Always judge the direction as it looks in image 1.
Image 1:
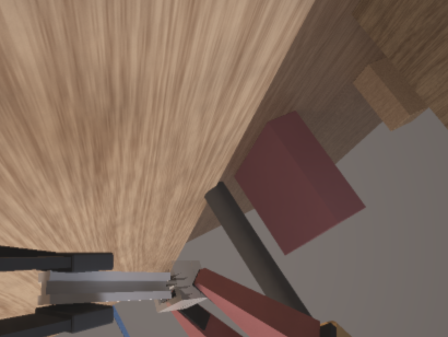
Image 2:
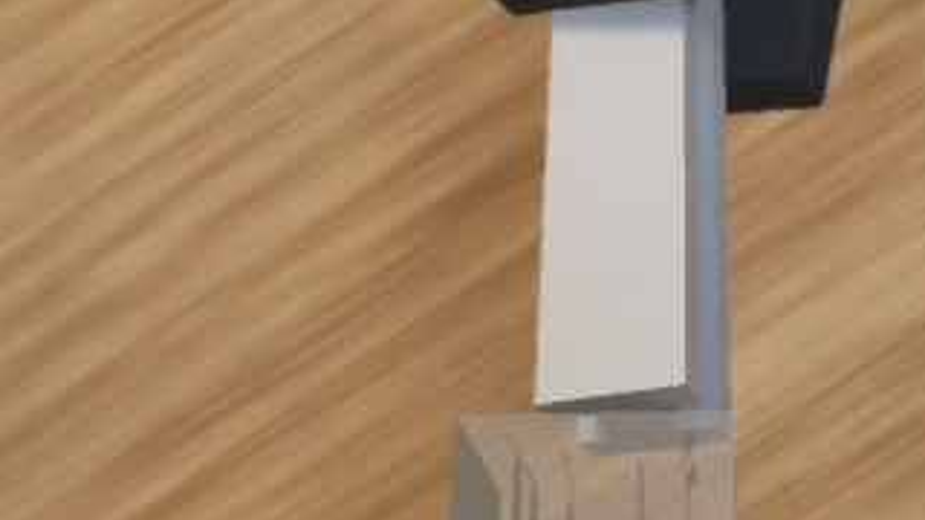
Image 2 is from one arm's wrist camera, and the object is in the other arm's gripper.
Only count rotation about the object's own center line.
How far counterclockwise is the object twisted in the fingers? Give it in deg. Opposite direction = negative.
8.7
